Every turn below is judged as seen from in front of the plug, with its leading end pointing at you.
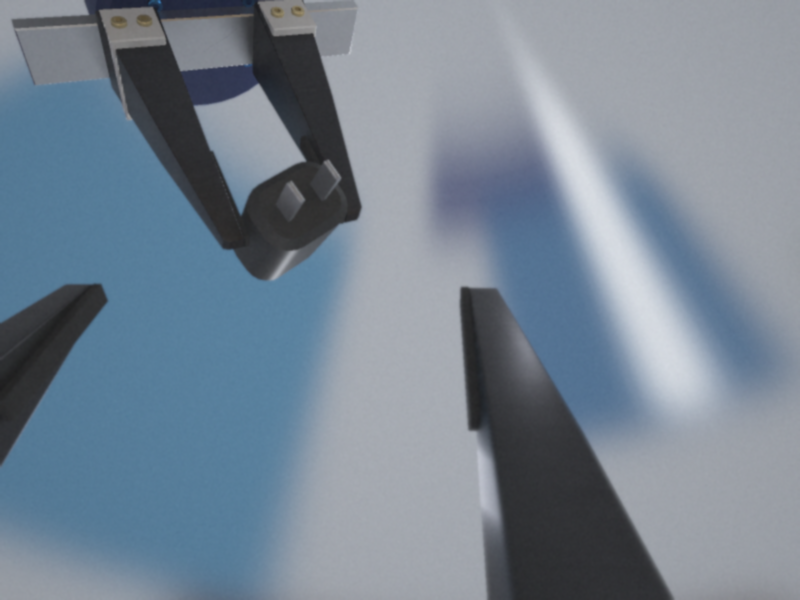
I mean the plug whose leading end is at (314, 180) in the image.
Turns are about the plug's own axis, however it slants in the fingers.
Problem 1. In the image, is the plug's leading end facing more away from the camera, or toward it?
toward
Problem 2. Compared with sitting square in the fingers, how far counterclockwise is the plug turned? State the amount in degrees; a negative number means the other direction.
+18
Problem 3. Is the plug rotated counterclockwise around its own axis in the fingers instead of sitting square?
yes
